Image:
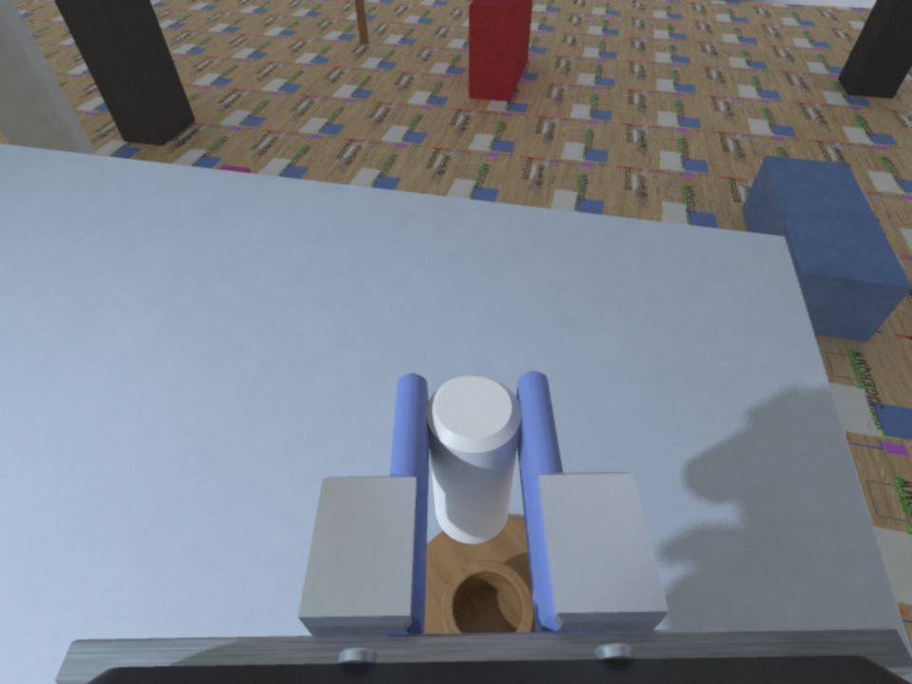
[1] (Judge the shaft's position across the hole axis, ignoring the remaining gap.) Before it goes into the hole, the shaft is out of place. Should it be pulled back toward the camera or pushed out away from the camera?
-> Pulled back
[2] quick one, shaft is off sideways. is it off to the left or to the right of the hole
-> to the left
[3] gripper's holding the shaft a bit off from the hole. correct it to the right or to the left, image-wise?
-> to the right
